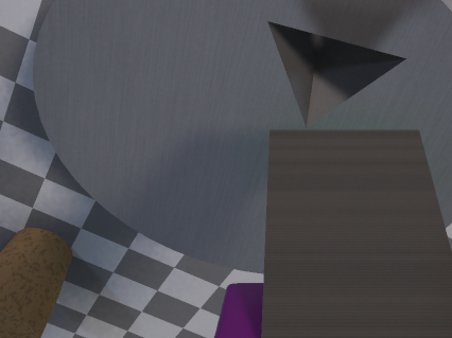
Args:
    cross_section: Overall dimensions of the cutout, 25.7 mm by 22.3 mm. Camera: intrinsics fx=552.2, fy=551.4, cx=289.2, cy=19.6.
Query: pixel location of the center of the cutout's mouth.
(326, 71)
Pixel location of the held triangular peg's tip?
(342, 159)
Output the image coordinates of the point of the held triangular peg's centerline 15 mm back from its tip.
(350, 243)
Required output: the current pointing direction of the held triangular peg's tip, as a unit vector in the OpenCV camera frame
[0.00, -0.56, 0.83]
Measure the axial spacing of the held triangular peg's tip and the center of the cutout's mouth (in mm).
18.3 mm
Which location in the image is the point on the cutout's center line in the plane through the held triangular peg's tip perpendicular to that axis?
(318, 141)
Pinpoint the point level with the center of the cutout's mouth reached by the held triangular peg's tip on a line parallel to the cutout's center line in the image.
(346, 87)
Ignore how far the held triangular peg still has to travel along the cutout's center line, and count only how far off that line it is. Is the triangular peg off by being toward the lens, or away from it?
Away from the lens, 3.3 mm.
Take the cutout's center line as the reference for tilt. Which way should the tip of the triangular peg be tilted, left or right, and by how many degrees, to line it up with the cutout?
Right, 7 degrees
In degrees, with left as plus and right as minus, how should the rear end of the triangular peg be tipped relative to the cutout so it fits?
+7°
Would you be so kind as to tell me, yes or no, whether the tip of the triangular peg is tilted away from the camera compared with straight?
No
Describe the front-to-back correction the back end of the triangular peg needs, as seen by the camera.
Leaning toward the camera
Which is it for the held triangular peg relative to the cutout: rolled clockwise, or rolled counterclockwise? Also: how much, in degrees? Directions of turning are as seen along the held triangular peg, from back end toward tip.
counterclockwise, 13°
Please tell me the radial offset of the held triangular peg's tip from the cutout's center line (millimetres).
5.1 mm
